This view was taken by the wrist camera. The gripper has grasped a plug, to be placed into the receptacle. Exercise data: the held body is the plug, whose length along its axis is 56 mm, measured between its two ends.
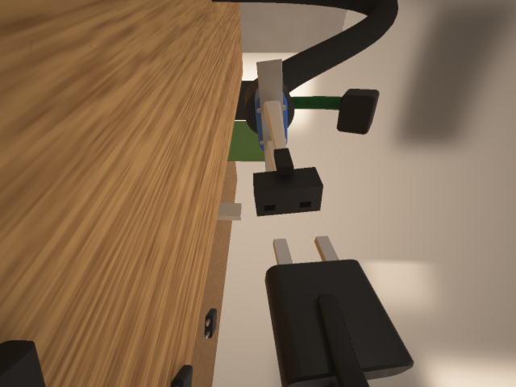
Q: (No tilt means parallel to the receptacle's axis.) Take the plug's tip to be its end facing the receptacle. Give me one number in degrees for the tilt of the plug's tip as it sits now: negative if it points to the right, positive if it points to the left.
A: +5°
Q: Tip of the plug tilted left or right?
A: Left
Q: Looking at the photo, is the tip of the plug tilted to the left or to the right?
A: To the left.
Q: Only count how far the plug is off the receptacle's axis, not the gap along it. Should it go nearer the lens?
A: No
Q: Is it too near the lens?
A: Yes
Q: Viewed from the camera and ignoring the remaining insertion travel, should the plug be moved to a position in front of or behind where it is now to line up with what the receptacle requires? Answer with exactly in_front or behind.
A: behind
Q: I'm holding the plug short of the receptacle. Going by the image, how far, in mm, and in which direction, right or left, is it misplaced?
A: 3.0 mm, right
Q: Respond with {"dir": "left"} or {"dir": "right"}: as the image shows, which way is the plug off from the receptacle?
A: {"dir": "right"}
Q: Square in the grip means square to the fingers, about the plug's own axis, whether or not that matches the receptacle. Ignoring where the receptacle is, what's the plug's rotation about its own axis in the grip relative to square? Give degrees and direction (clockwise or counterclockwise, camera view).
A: 5° clockwise
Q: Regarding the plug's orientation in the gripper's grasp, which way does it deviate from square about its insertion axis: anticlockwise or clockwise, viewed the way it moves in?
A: Clockwise
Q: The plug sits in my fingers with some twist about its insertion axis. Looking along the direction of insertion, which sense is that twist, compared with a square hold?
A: Clockwise
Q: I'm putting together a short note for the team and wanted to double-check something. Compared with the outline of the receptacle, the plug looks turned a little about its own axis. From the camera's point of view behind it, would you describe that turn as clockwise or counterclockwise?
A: Clockwise
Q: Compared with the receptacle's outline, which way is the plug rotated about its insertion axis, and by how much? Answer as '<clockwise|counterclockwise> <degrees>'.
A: clockwise 9
